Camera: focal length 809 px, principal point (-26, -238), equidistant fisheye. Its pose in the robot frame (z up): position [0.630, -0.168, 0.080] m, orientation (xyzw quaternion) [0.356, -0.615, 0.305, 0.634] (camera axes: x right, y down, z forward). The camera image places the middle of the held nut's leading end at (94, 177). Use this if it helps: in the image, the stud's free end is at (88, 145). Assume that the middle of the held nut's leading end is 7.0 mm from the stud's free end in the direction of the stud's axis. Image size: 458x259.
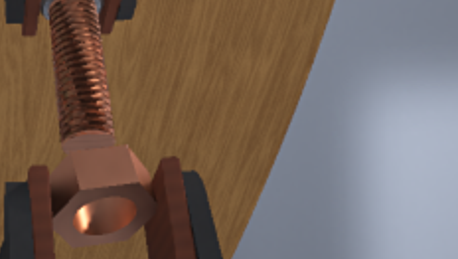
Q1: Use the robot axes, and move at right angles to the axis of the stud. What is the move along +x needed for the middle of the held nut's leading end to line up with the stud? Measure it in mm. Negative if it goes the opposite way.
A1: -3.5

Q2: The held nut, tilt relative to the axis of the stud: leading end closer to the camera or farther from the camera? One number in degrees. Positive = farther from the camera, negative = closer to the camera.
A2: 12

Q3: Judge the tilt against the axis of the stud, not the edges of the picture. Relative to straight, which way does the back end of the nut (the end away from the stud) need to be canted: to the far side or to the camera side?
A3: Far side

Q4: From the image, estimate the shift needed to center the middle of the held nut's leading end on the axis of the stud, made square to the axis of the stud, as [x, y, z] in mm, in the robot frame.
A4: [-3.5, 0.0, 0.5]

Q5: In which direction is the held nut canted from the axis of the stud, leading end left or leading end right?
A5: Left

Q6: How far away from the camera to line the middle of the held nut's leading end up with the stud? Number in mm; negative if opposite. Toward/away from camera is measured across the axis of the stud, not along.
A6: 3.5

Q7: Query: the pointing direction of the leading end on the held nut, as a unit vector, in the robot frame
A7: [-0.23, -0.96, -0.13]
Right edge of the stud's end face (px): (115, 142)
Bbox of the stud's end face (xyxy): [61, 132, 115, 158]
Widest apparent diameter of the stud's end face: 54 px
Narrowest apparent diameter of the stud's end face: 25 px
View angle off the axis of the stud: 62 deg
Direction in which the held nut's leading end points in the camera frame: [-0.10, -0.36, 0.93]
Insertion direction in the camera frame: [-0.01, -0.56, 0.83]
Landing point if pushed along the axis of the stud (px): (89, 133)
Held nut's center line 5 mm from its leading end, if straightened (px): (98, 210)
